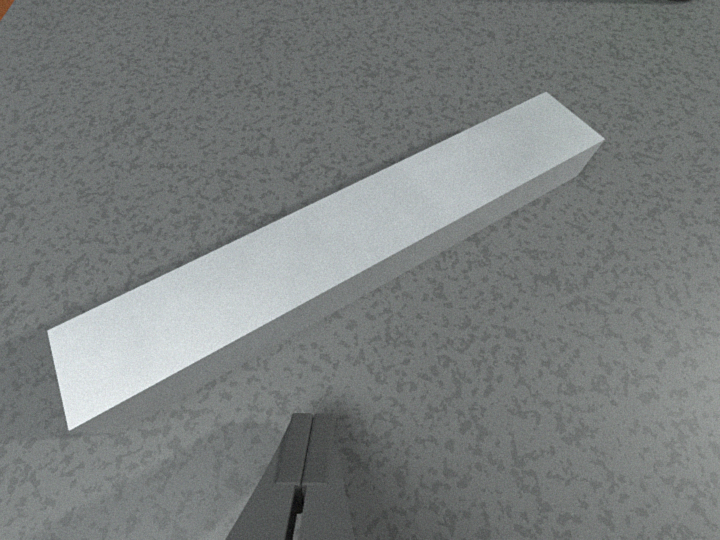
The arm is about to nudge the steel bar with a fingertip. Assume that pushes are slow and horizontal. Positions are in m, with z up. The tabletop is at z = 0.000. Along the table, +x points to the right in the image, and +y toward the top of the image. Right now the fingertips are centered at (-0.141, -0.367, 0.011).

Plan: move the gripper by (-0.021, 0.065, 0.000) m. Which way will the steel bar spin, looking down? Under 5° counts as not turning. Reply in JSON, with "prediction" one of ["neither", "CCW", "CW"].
{"prediction": "CW"}

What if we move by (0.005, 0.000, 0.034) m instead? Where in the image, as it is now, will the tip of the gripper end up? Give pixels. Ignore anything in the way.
(318, 419)
